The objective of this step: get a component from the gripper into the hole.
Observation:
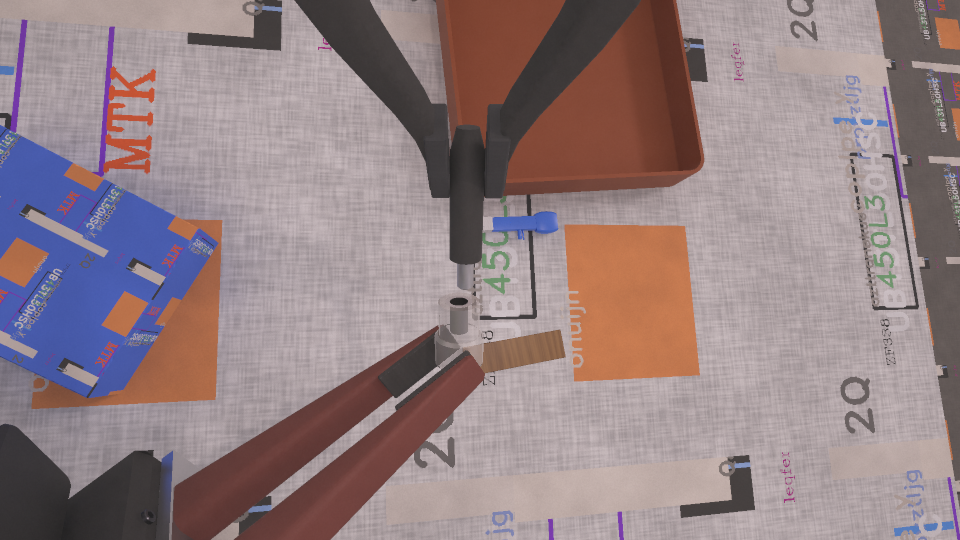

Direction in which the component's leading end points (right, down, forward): [-0.03, 0.89, 0.45]
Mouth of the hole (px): (458, 301)
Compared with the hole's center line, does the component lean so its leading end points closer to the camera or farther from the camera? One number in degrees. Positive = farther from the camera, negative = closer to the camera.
4
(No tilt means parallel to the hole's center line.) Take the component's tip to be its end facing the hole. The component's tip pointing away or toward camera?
away
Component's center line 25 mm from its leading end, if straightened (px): (465, 215)
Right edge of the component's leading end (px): (470, 287)
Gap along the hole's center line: 5 mm
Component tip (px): (465, 287)
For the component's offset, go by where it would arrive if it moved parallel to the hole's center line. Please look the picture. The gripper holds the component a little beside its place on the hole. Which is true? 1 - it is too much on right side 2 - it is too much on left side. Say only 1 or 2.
1
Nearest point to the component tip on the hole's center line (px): (458, 289)
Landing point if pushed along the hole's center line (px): (465, 299)
